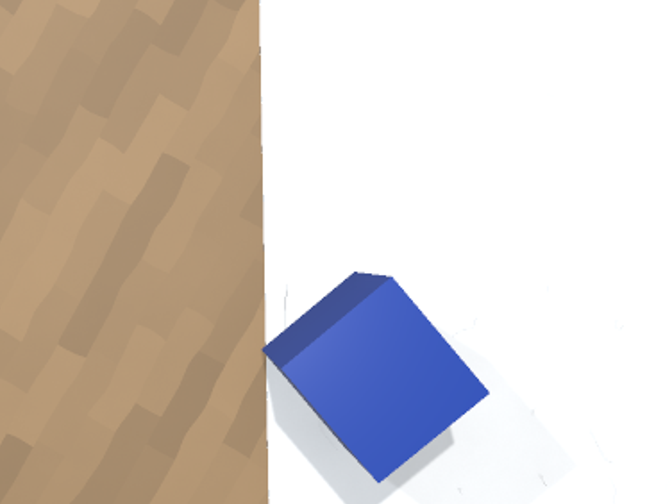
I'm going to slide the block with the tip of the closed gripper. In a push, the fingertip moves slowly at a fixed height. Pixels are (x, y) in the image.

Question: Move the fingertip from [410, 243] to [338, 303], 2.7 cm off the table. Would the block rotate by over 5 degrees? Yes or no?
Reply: Yes
